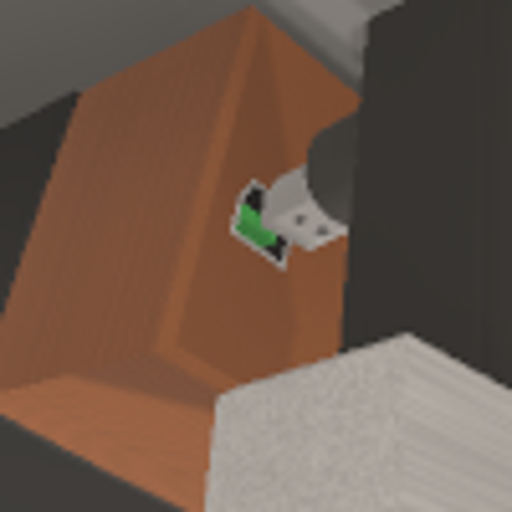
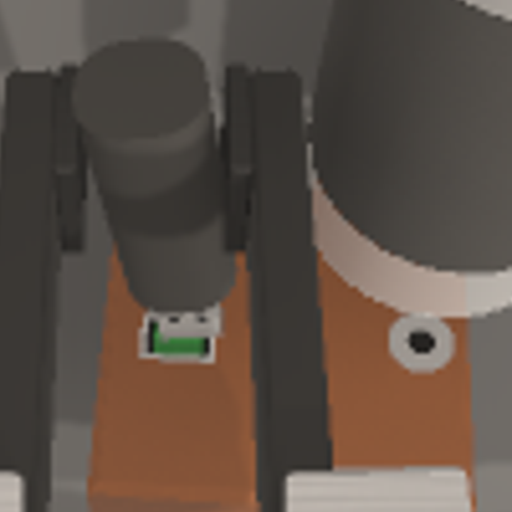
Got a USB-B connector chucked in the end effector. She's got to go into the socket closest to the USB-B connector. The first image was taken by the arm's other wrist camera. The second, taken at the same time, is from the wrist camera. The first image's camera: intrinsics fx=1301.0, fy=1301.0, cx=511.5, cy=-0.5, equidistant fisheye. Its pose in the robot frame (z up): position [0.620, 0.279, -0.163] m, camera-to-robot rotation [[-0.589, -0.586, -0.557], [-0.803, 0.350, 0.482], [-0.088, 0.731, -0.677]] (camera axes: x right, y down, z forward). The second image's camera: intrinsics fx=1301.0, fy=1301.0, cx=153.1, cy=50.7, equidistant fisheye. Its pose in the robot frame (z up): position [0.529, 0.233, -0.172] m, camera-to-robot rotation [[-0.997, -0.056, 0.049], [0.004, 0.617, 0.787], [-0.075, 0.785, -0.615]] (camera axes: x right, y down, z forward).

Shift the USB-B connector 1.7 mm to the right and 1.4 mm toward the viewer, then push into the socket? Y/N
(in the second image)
No. That move goes the wrong way. Tilt the USB-B connector's rear end 7° to the right, pivoting on its tip. Twist it 4° clockwise, as seen from its rear end. Move the USB-B connector 1.7 mm to the left and 1.4 mm toward the viewer. Then push it straight in.
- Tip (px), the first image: x=287, y=214
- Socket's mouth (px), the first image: x=264, y=221
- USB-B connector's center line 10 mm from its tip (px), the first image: x=337, y=188
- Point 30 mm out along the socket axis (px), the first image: x=448, y=155
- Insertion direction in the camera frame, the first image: [-0.80, 0.35, 0.48]
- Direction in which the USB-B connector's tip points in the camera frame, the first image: [-0.72, 0.42, 0.54]
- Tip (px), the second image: x=191, y=314
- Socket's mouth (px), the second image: x=178, y=330
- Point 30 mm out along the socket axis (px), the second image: x=181, y=216
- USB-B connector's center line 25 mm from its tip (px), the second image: x=169, y=217
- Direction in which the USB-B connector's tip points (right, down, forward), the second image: [0.13, 0.62, 0.77]
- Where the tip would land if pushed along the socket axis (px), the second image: x=191, y=321
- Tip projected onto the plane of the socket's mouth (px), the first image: x=275, y=218
